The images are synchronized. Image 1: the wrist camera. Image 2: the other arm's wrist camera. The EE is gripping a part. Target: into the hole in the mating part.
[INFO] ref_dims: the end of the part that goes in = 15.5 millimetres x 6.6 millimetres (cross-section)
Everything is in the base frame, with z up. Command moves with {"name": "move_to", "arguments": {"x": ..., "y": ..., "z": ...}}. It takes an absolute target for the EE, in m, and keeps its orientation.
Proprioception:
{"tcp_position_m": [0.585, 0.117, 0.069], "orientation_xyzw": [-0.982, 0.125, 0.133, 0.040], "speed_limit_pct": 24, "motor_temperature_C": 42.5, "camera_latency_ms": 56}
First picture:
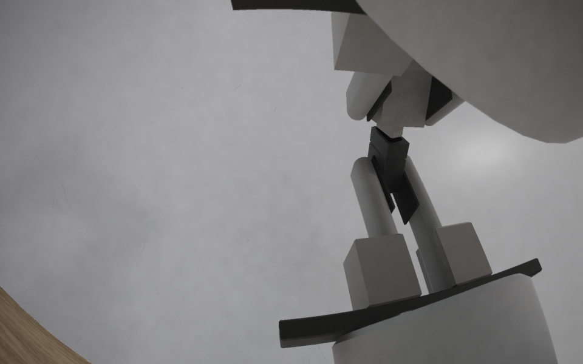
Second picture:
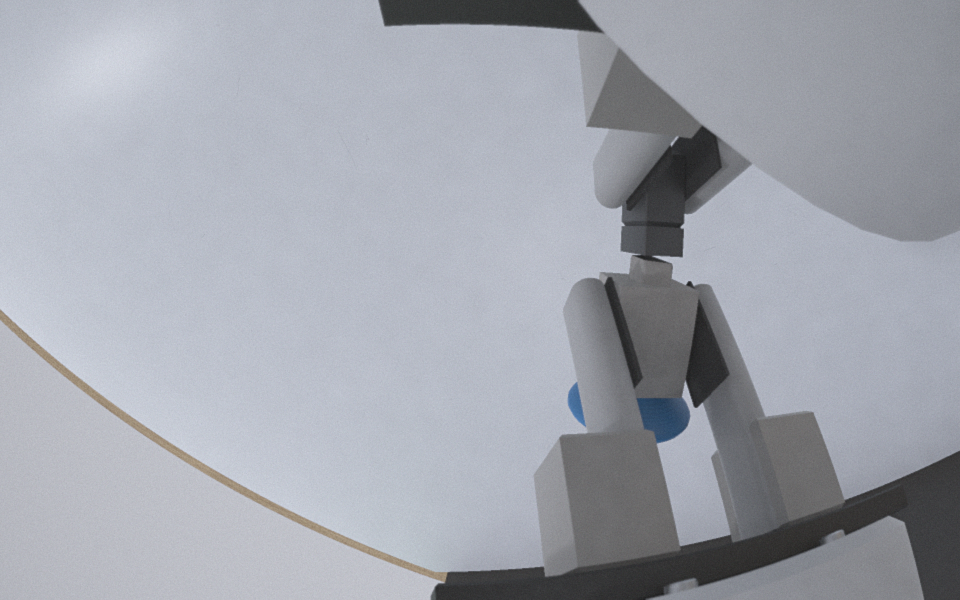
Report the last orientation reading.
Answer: [-0.982, 0.125, 0.133, 0.040]
